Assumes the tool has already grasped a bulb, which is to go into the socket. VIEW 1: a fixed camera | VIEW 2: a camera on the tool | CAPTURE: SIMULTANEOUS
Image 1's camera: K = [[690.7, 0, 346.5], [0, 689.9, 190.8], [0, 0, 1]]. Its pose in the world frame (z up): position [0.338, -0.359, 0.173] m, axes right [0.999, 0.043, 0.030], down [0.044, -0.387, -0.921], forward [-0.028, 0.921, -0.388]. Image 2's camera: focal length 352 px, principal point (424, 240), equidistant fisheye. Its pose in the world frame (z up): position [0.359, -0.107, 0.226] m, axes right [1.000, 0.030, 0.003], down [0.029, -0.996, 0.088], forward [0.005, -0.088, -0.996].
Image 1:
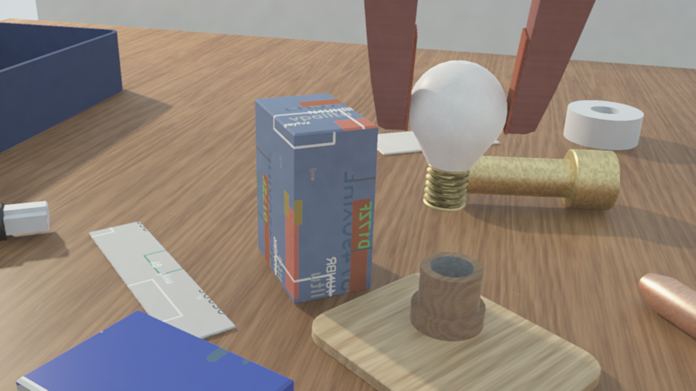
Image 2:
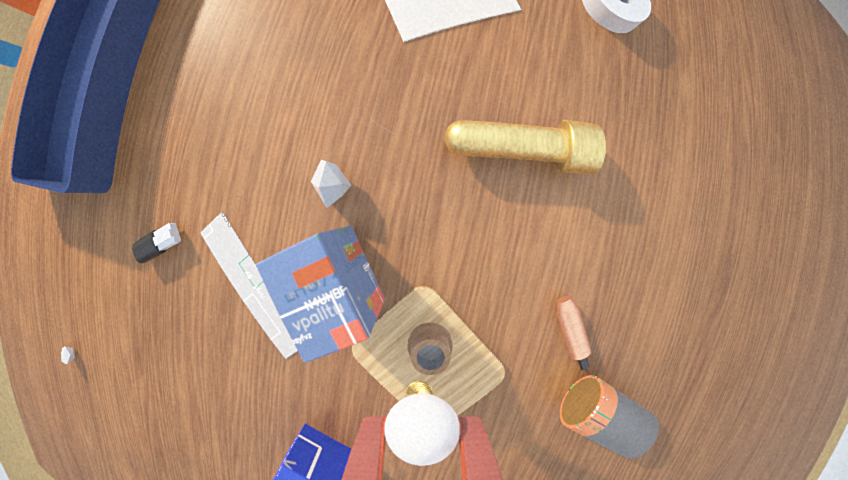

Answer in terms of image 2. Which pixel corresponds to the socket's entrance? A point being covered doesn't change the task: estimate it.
(430, 357)
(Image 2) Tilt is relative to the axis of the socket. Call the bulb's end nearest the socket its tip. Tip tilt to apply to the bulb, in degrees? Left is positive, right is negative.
-3°
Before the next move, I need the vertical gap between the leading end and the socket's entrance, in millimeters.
23.0
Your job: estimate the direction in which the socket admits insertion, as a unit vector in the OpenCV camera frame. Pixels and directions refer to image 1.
[-0.03, 0.92, 0.39]
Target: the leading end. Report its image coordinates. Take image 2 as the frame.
(419, 392)
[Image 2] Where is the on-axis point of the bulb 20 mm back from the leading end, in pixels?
(421, 418)
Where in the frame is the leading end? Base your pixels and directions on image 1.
(443, 203)
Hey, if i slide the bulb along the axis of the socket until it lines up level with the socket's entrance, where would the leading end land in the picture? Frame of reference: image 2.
(419, 368)
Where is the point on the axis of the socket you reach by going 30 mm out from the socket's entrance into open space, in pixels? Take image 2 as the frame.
(432, 388)
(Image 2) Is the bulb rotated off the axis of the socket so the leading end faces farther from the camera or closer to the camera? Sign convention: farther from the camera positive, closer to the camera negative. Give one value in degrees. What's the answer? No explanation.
0
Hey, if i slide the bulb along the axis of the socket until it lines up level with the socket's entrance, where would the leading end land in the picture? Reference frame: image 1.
(437, 275)
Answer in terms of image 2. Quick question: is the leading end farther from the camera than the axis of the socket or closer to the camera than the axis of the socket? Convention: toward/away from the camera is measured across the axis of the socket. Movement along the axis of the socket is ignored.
farther
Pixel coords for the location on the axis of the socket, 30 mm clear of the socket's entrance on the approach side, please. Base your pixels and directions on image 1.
(461, 173)
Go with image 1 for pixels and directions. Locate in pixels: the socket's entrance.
(451, 266)
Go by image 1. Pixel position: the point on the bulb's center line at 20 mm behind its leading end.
(453, 136)
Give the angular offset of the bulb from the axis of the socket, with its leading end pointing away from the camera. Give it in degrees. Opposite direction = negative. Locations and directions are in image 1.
-1
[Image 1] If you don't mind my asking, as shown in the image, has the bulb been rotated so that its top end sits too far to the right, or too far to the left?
Its top end sits 3° too far to the right.
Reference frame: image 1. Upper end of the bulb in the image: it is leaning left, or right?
right
